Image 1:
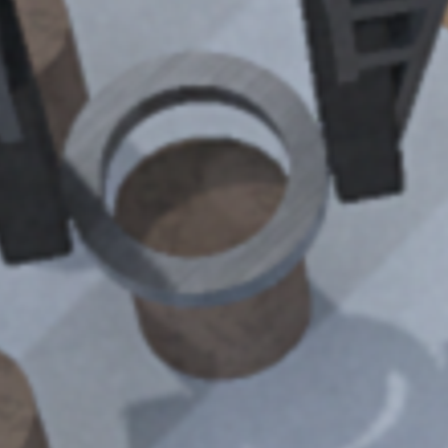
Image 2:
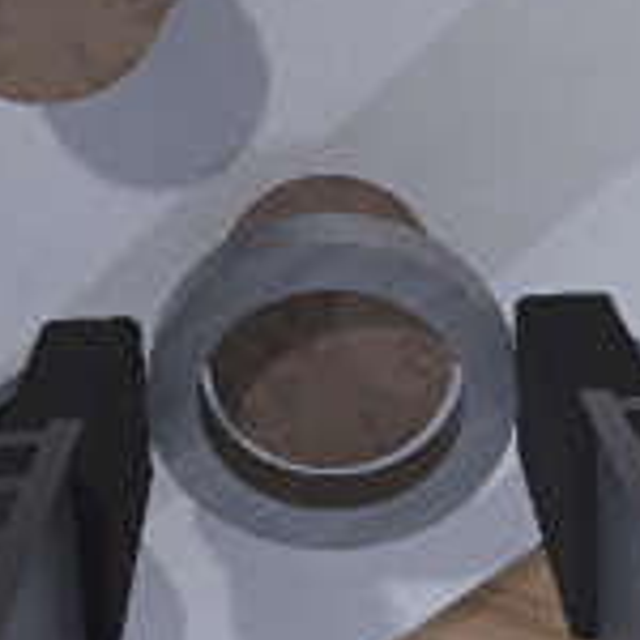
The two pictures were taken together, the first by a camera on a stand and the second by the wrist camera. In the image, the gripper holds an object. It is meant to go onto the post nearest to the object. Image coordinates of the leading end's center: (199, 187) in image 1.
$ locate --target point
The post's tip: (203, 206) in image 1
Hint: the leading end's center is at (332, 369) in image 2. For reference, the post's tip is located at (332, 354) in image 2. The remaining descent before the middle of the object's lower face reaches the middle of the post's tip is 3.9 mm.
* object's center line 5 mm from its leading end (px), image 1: (194, 171)
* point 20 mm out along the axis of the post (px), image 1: (182, 104)
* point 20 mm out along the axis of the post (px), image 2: (336, 440)
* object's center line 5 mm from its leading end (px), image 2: (332, 402)
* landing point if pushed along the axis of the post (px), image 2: (332, 354)
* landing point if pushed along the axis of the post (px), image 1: (203, 207)
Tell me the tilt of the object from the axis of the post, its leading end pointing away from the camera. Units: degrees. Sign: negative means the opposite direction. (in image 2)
-14
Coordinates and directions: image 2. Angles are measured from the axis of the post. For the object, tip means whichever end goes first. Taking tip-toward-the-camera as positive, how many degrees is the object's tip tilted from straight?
14 degrees
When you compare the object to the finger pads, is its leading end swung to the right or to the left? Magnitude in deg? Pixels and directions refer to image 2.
right, 2 degrees
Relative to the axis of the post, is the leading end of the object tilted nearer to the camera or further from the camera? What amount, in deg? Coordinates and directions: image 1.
further, 14 degrees
